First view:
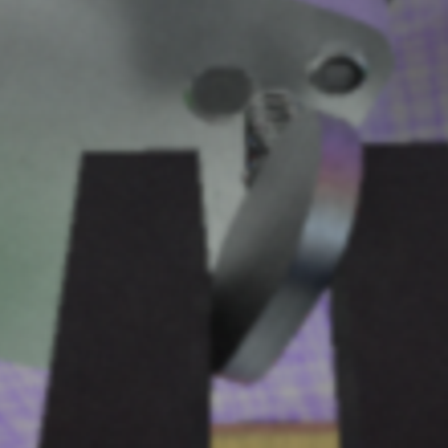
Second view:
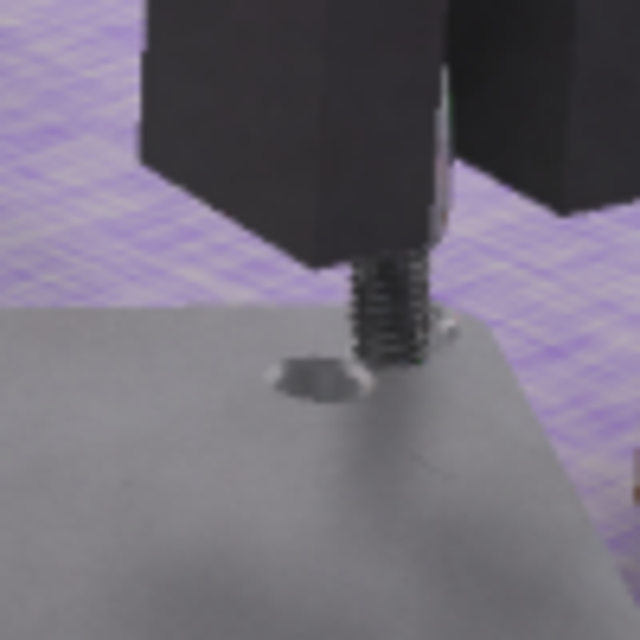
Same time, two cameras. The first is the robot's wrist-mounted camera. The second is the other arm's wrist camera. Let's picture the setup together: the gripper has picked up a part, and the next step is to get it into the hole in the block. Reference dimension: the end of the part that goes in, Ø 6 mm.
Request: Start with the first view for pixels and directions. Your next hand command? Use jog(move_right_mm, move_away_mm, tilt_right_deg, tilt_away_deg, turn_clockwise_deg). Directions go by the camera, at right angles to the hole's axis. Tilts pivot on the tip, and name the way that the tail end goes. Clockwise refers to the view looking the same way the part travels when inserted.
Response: jog(-5.1, -1.2, 1, 4, 0)

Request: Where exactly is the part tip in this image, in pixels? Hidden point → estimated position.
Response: (274, 112)

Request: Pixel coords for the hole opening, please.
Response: (223, 96)

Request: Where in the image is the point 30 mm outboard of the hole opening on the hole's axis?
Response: (219, 344)

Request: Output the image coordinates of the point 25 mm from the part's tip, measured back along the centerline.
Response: (275, 301)

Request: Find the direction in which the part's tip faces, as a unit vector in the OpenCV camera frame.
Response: [0.02, -0.68, 0.74]

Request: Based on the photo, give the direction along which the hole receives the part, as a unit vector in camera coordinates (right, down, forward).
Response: [-0.01, -0.72, 0.69]

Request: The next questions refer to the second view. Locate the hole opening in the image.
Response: (320, 379)

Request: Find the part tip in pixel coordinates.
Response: (389, 356)

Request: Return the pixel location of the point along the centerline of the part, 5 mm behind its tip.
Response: (389, 291)

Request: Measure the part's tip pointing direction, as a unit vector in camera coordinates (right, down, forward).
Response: [0.02, 0.97, 0.25]

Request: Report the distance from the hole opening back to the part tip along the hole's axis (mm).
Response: 1.2 mm

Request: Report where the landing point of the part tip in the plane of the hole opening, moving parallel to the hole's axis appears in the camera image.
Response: (388, 372)

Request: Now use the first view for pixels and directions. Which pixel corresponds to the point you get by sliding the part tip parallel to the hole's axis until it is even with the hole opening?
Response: (274, 104)

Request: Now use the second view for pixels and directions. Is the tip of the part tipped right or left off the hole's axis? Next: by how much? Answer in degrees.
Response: right, 3°
